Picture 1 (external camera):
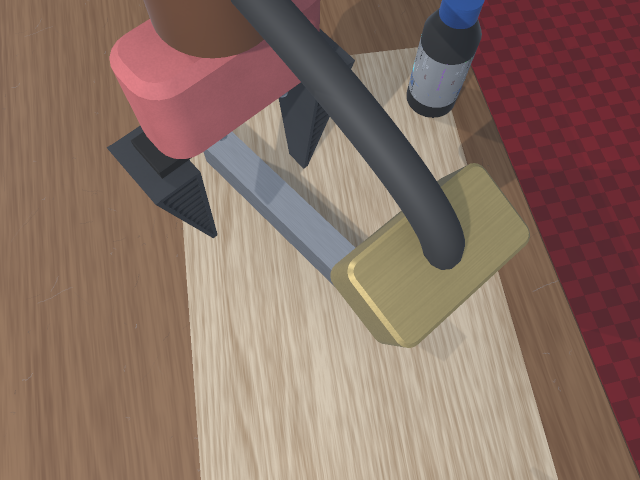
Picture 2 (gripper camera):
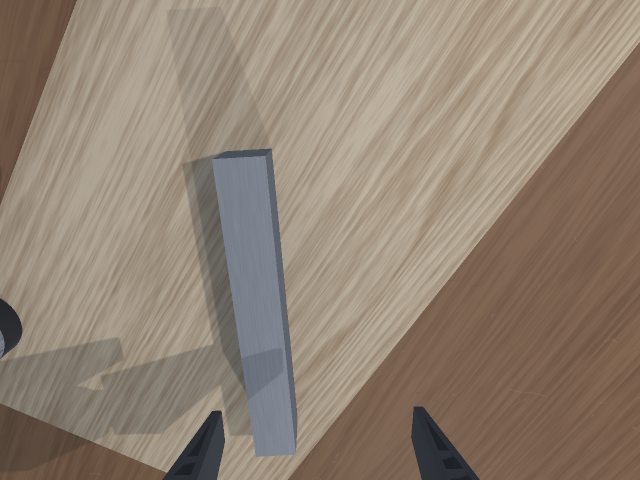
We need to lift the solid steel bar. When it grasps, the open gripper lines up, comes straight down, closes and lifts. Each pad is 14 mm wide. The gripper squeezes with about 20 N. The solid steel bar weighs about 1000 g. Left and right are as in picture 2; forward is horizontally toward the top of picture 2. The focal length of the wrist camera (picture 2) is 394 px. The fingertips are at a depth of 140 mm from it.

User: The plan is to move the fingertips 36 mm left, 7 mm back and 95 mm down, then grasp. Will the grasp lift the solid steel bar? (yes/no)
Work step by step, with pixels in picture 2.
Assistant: Open fingertips: (197, 308) and (312, 306)
Their height above the table: 7 mm
Way in: clear.
The fingers overlap it by 22 mm from their tips.
Width at the pads: 24 mm
Once gripped, the pads press on it head-on.
Weight: about 1000 g
Center of mass: (263, 314), 0 mm horizontally from the middle of where it's gripped
The pads can hold that.
Answer: yes
